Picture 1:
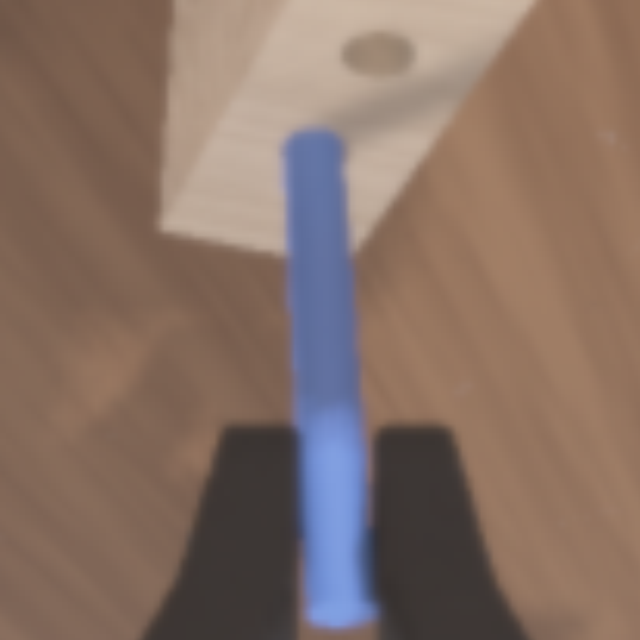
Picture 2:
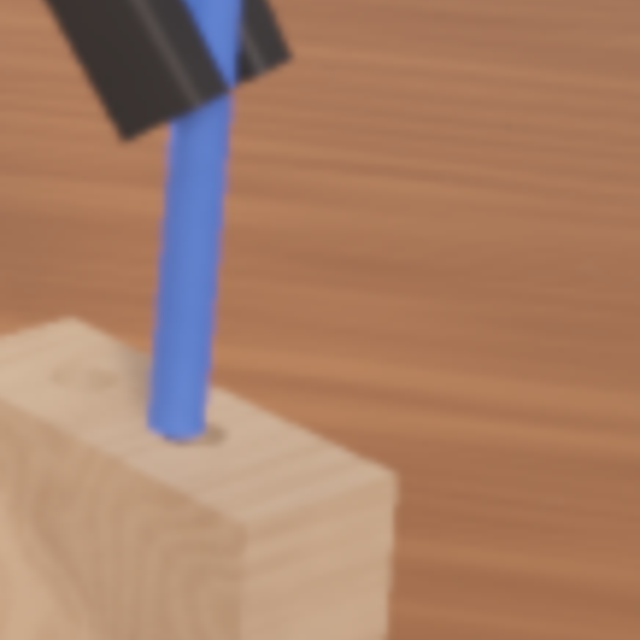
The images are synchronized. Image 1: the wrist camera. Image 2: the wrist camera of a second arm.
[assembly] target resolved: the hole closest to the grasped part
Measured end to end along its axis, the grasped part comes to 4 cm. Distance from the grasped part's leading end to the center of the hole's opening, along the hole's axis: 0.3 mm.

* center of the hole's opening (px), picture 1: [316, 153]

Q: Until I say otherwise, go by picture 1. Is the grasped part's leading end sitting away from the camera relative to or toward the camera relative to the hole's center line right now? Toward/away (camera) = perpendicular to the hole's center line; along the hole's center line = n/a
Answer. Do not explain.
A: toward
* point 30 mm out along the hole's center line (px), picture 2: [209, 100]
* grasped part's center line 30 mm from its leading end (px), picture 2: [203, 88]
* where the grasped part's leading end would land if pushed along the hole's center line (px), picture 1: [313, 142]
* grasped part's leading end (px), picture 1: [313, 146]
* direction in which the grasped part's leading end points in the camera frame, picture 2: [-0.06, 0.97, 0.24]
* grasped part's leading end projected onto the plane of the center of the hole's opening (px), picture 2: [175, 430]
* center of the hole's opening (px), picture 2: [193, 433]
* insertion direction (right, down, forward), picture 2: [-0.03, 0.96, 0.29]
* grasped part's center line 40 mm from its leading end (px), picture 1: [342, 613]
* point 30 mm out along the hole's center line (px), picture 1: [310, 492]
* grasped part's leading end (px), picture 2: [175, 426]
